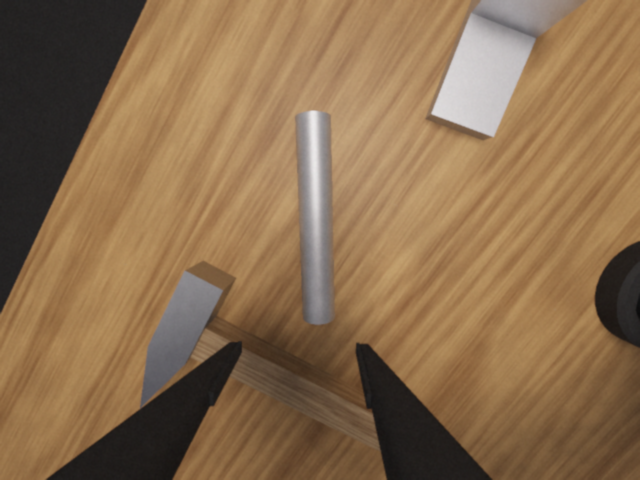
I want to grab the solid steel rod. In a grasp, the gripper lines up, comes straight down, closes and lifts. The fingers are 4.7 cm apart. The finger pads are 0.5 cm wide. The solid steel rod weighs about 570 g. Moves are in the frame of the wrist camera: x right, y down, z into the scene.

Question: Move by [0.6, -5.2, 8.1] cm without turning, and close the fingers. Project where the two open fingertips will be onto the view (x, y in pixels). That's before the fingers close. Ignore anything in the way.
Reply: [283, 229] and [349, 229]

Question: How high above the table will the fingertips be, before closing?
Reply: 2.2 cm

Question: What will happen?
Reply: It slips out of the fingers as they lift.

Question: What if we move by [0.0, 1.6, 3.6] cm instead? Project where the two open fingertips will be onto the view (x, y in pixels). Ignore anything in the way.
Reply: [261, 349] and [346, 350]

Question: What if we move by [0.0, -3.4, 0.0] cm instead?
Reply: [242, 265] and [355, 266]

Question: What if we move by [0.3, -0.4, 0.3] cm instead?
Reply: [251, 335] and [361, 336]

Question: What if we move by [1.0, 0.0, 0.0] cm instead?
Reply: [267, 346] and [381, 347]

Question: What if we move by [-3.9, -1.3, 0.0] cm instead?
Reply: [147, 316] and [260, 317]

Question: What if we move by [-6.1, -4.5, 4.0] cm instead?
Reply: [153, 238] and [236, 238]

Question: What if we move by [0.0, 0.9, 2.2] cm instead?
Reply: [254, 347] and [349, 348]

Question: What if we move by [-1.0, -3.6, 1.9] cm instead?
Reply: [232, 256] and [329, 257]
